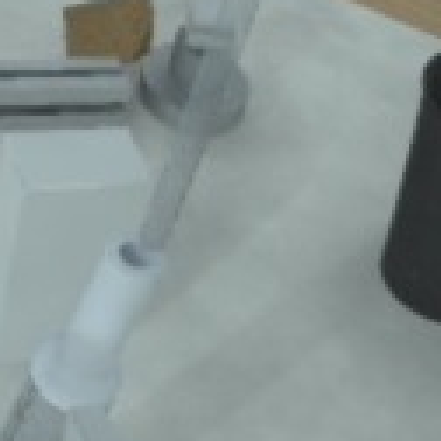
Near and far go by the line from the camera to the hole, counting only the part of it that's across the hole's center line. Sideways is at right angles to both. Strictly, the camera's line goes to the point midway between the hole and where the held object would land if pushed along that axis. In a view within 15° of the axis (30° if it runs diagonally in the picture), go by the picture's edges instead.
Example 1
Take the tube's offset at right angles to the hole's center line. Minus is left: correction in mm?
-1.5 mm

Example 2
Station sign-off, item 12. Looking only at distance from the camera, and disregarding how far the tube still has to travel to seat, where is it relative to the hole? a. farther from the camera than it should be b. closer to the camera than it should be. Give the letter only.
a

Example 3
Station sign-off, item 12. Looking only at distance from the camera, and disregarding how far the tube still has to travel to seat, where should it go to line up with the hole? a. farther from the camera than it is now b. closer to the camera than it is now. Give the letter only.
b

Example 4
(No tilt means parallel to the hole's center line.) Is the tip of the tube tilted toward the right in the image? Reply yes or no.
yes

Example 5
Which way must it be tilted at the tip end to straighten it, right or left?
left

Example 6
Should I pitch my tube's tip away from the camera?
No.

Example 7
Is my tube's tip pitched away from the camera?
Yes.

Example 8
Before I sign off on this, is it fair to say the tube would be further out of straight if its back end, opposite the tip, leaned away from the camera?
No
